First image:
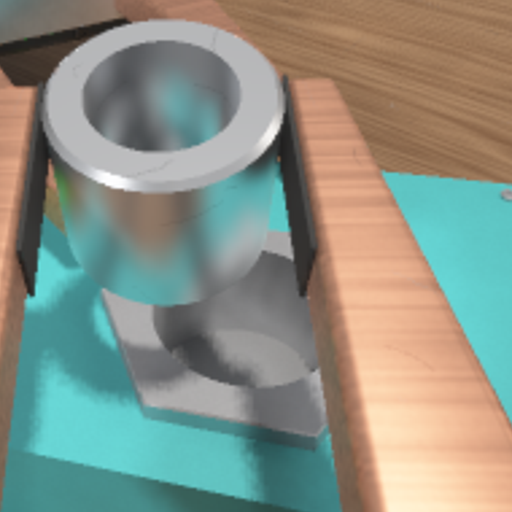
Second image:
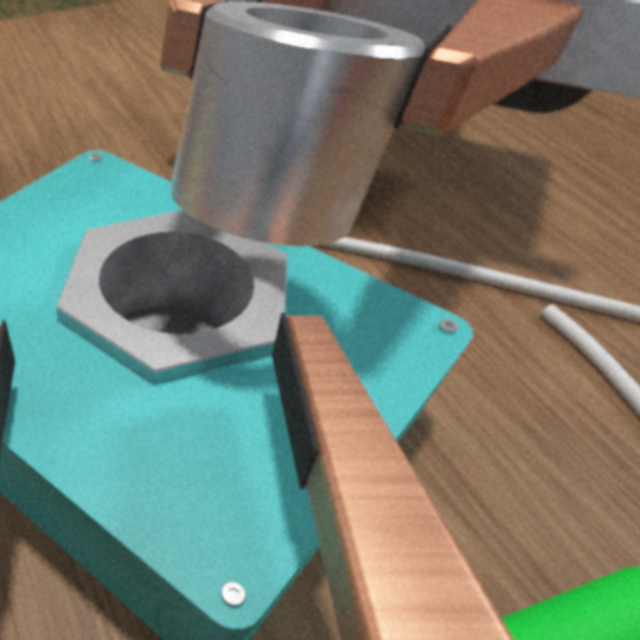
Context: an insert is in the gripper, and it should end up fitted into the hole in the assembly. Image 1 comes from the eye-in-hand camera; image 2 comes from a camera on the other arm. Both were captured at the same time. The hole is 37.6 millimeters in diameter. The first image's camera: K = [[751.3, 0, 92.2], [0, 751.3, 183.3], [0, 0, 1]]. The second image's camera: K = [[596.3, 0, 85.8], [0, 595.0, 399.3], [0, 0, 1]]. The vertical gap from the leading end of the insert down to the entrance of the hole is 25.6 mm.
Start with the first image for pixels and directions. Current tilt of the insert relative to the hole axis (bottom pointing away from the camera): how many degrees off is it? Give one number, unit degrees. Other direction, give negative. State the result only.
13.5
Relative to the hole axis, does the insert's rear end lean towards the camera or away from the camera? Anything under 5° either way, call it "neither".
Towards
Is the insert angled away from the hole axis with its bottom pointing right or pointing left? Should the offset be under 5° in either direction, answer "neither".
neither
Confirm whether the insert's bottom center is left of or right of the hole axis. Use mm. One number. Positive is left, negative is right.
15.5
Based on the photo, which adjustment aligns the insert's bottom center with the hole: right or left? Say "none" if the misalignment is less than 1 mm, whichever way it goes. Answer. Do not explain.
Right
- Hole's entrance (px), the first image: [244, 310]
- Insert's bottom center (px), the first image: [165, 217]
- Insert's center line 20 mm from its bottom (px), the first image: [162, 144]
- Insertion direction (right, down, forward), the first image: [0.07, 0.79, 0.61]
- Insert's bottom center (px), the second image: [259, 203]
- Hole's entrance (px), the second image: [175, 278]
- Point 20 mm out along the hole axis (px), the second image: [184, 207]
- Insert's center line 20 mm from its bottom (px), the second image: [292, 96]
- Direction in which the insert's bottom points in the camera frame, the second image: [-0.11, 0.75, 0.65]
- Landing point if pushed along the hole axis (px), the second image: [237, 298]
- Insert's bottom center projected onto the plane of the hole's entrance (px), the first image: [167, 314]
